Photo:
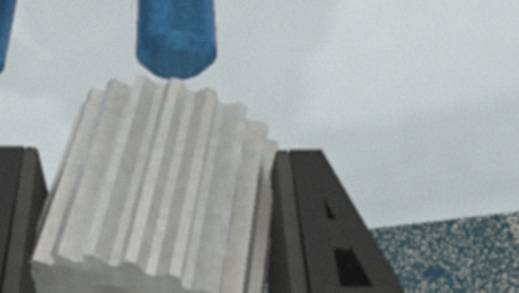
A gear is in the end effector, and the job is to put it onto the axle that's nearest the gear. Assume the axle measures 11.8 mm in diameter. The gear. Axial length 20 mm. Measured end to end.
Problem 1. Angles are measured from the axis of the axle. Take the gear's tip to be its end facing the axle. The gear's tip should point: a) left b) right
a
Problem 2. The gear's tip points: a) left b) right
b
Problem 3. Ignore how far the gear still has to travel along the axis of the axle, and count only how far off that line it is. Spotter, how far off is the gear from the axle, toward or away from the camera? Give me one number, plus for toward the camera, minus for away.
+2.7 mm
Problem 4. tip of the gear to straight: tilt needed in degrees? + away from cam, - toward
-3°
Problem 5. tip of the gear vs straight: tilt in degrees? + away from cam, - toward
+3°
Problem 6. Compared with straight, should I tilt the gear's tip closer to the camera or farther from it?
Closer to the camera.
